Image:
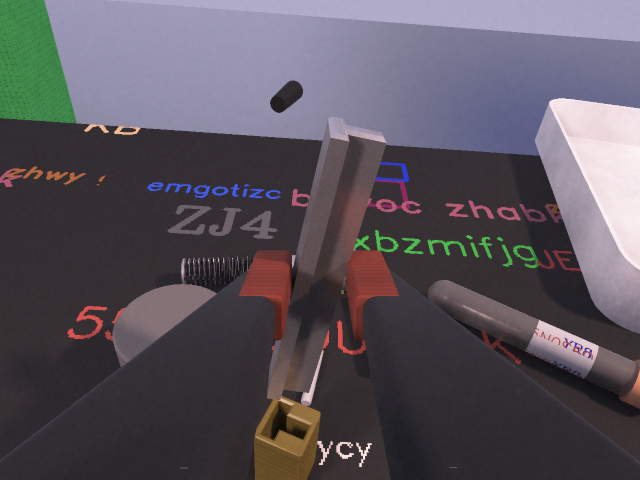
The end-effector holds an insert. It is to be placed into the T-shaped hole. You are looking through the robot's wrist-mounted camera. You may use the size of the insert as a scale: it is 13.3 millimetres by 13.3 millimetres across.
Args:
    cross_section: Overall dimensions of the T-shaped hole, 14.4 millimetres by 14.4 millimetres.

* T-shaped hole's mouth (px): (288, 423)
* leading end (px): (288, 386)
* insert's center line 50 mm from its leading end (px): (322, 260)
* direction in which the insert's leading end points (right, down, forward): [-0.22, 0.83, 0.51]
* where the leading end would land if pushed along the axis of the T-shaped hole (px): (286, 423)
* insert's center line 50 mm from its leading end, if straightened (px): (293, 270)
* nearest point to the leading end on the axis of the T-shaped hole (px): (289, 386)
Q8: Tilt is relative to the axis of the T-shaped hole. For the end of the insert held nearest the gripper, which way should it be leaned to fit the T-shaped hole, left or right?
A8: left
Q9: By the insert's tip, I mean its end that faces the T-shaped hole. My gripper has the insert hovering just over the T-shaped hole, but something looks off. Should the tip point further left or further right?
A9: Further right.
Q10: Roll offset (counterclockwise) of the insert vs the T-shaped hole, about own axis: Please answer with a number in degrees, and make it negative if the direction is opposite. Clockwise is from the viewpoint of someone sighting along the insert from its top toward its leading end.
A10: 23
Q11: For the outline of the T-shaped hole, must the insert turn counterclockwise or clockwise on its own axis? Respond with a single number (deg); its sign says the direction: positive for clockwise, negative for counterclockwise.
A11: 23
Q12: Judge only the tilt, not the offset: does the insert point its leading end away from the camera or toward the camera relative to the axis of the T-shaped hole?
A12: toward
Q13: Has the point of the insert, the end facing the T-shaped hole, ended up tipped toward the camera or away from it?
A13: Toward the camera
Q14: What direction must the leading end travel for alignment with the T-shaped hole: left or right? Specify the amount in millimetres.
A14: right, 1 mm
